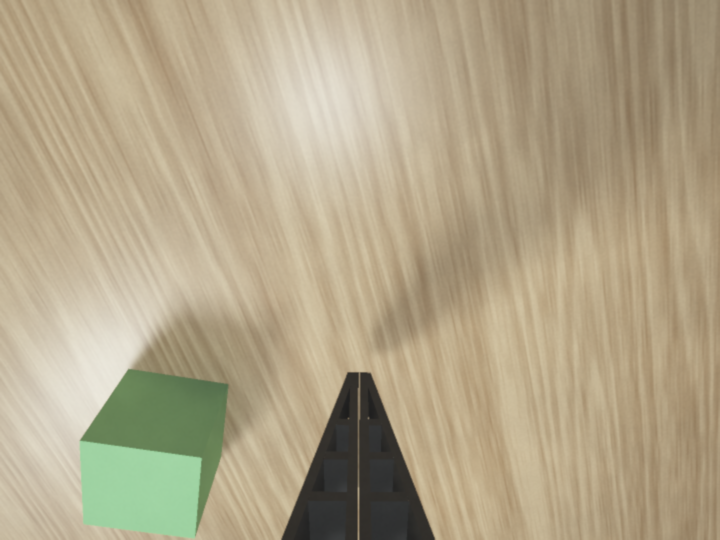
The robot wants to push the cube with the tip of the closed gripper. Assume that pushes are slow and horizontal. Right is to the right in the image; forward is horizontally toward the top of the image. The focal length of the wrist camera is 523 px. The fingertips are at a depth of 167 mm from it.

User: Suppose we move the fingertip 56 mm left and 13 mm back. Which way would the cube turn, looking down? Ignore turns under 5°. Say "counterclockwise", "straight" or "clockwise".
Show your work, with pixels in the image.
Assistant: The push goes from (359, 383) to (189, 414).
In the image, it goes mostly left.
The center of mass is at (160, 450). Projected to the push's height, it's at (166, 436).
The push's line passes above the center of mass.
Pushing left, above the center of mass, turns it counterclockwise.
Answer: counterclockwise

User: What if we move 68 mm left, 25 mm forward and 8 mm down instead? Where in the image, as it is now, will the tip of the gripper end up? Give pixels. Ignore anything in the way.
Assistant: (141, 300)

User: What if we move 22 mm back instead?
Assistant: (359, 436)

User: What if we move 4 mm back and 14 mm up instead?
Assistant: (358, 421)

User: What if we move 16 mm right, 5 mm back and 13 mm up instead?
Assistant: (410, 423)

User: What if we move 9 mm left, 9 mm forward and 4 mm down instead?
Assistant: (330, 351)
